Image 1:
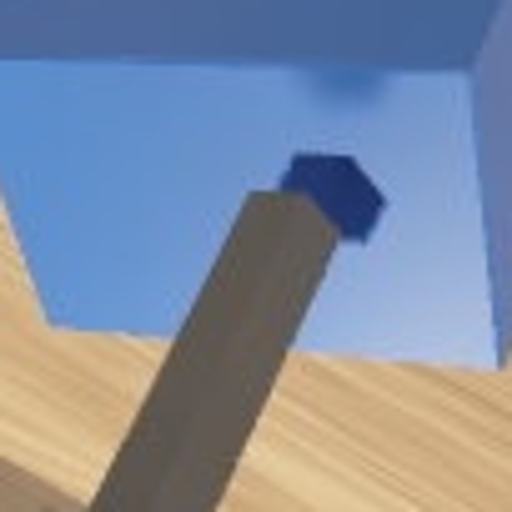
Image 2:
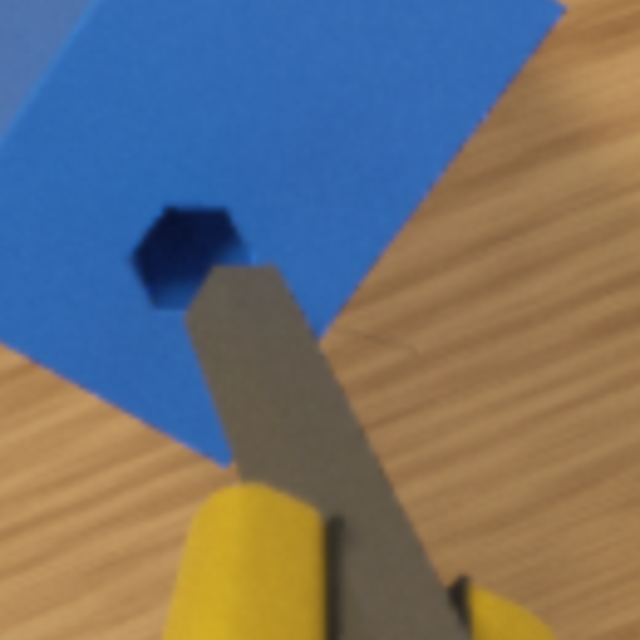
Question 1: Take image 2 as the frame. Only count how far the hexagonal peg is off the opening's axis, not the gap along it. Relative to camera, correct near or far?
Near
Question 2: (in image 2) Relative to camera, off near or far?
Far
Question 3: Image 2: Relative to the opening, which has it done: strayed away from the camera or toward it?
away
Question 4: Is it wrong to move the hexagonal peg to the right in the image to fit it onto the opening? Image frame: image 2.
Yes
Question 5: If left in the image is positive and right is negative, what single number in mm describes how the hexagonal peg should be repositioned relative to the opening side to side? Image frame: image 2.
+2 mm
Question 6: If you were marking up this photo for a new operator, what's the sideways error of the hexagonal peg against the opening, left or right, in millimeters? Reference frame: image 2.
Right, 2 mm
